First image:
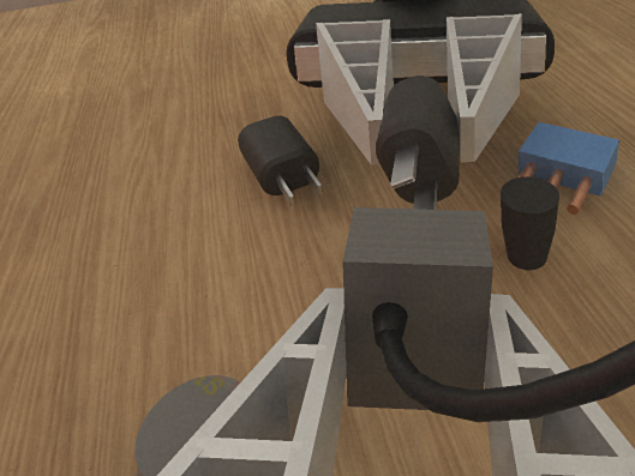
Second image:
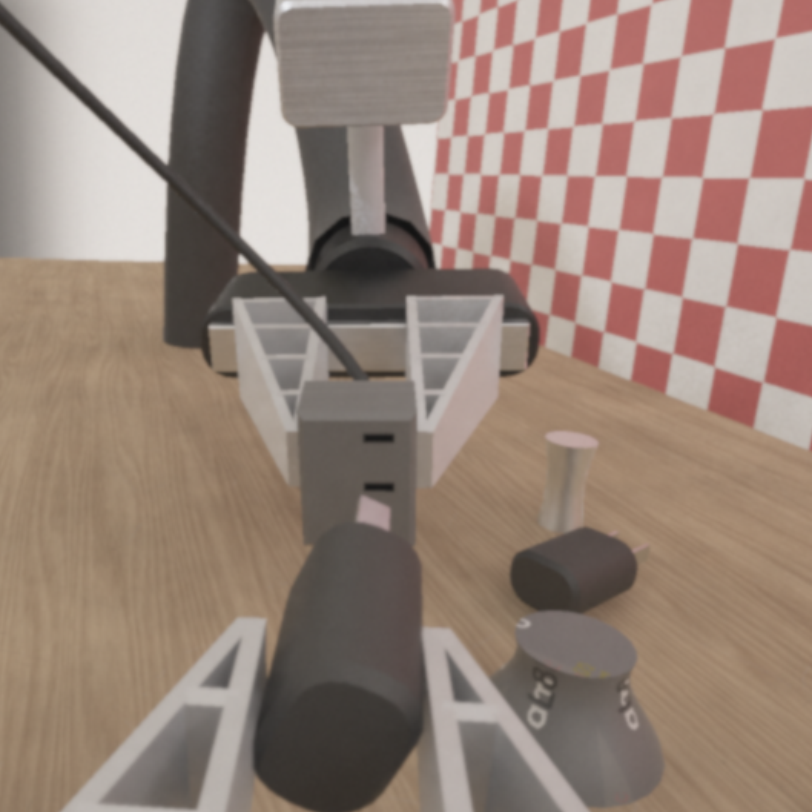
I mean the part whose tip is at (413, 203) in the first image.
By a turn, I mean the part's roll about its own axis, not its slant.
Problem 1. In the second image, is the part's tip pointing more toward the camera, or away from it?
away
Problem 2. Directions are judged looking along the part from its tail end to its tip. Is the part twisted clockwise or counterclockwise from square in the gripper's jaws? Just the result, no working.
clockwise
